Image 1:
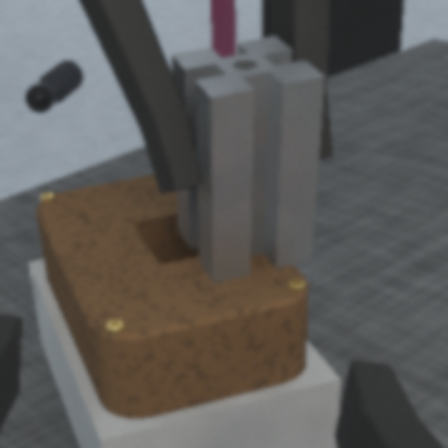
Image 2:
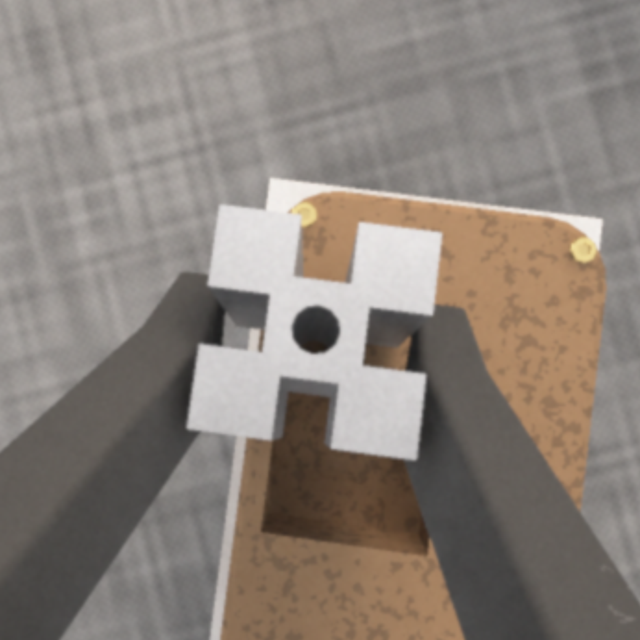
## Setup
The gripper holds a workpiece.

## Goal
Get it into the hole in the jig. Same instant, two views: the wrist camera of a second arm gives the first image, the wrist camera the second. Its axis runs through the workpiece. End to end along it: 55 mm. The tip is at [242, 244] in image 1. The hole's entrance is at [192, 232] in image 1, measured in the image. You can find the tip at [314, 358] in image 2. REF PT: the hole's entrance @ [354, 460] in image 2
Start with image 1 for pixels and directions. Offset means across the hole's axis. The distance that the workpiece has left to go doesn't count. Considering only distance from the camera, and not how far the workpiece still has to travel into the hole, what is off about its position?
It is too close to the camera
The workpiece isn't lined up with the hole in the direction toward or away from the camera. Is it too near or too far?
Too near
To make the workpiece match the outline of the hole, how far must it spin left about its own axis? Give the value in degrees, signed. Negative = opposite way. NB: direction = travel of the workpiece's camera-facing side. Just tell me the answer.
0
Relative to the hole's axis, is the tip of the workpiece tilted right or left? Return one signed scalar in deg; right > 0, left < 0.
-1
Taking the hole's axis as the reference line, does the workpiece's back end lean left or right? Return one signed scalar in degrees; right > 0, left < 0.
1
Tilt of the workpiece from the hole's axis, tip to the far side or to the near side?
far side
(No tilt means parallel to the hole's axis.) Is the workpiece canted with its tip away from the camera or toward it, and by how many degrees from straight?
Tip away from the camera, 6°
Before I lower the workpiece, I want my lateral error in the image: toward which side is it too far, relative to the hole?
The right.
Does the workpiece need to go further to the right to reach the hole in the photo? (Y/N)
N
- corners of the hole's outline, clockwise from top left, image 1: [131, 222], [220, 204], [257, 243], [160, 264]
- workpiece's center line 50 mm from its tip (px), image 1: [244, 84]
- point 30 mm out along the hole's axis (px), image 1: [187, 141]
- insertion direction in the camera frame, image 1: [0.07, 0.85, 0.53]
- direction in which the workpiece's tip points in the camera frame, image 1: [0.05, 0.78, 0.62]
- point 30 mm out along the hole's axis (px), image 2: [357, 486]
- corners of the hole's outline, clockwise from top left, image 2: [282, 365], [448, 387], [427, 556], [260, 532]
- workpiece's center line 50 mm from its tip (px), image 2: [315, 333]
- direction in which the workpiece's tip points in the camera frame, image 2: [0.02, 0.16, 0.99]
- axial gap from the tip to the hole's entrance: 2.0 mm
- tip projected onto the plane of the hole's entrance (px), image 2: [314, 357]
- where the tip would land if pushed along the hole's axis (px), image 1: [242, 250]
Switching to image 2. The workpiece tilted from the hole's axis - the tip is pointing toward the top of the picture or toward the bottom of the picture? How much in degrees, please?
down, 6°
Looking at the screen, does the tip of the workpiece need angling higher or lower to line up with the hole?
Higher
